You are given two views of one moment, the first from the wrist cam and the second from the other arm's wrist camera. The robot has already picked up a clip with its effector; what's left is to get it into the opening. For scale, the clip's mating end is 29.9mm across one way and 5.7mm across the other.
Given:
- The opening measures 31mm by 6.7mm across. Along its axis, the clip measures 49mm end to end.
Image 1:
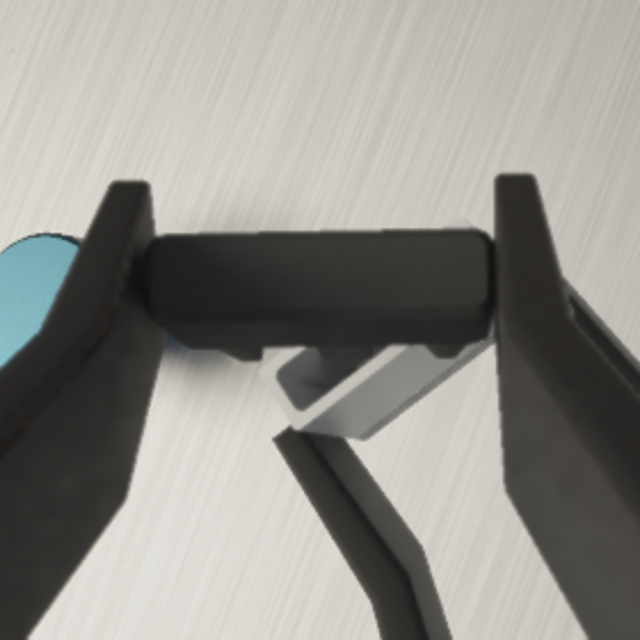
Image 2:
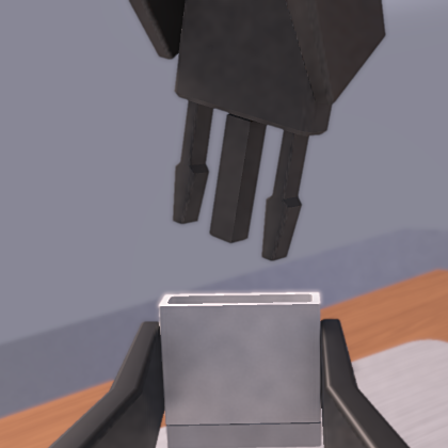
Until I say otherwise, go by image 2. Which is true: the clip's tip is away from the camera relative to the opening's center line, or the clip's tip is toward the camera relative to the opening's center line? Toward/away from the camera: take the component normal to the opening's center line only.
toward
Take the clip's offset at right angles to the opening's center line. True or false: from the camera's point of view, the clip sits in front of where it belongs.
True
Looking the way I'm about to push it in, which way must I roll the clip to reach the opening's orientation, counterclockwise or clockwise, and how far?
Counterclockwise, 34.3°.
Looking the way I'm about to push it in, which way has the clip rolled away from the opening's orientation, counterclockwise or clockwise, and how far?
Clockwise, 34.3°.
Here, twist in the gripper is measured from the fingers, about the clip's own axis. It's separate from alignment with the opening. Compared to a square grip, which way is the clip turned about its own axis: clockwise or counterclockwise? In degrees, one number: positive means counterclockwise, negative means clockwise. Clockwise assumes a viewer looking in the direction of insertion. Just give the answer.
0.0
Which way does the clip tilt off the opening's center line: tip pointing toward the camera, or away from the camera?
away
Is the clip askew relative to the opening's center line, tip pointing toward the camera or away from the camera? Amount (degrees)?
7.6 degrees away
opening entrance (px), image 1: (379, 322)
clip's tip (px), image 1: (348, 336)
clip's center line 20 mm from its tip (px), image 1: (338, 315)
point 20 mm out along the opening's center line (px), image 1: (335, 304)
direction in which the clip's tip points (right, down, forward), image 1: [0.00, 0.30, 0.95]
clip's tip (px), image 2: (228, 238)
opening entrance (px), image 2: (240, 298)
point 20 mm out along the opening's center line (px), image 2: (237, 206)
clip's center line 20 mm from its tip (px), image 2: (243, 143)
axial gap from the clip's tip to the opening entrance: 13.8 mm
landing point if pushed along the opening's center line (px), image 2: (230, 302)
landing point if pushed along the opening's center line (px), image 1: (377, 347)
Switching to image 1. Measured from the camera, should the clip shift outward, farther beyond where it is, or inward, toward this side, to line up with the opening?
Outward
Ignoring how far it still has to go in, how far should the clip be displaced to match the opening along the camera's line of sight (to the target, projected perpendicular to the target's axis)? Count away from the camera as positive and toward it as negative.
+1.1 mm
